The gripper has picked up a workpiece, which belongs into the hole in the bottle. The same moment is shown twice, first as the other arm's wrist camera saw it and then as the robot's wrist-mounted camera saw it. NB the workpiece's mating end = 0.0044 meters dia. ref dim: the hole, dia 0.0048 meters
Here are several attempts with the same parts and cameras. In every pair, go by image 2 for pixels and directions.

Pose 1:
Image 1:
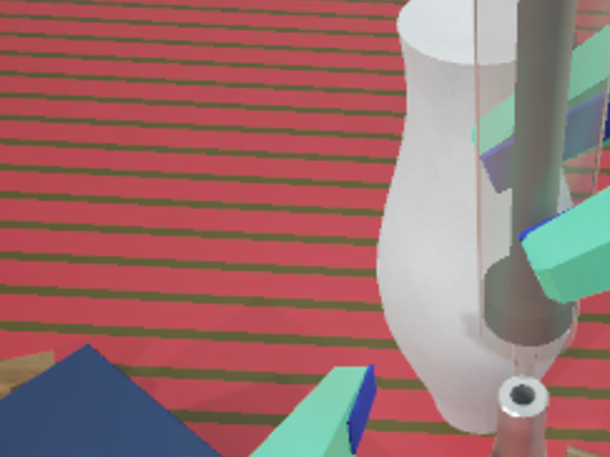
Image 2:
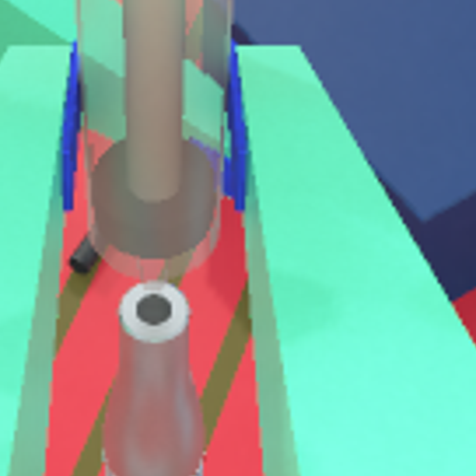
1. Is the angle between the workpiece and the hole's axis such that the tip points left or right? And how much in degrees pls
0°
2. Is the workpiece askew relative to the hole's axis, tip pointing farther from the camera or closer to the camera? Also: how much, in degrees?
0°
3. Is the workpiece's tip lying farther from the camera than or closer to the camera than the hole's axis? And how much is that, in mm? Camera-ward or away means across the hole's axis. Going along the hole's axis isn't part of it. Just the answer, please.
0.0 mm
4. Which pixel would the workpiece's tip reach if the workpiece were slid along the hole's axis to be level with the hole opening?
(154, 309)
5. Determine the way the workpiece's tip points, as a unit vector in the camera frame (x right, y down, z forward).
[0.00, 0.64, 0.77]

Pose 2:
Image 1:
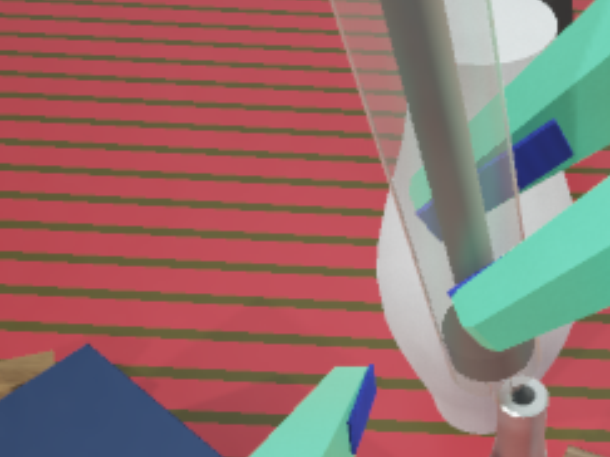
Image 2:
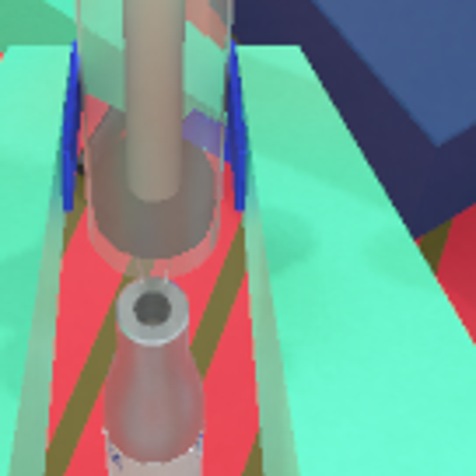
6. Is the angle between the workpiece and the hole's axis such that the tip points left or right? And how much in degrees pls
0°
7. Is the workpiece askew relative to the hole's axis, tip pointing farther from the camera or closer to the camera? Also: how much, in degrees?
closer, 9°
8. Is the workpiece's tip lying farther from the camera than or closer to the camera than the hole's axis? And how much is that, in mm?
farther, 3.7 mm
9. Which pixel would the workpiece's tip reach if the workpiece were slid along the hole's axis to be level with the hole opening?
(154, 281)
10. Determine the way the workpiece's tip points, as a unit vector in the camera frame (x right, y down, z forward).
[0.00, 0.64, 0.77]
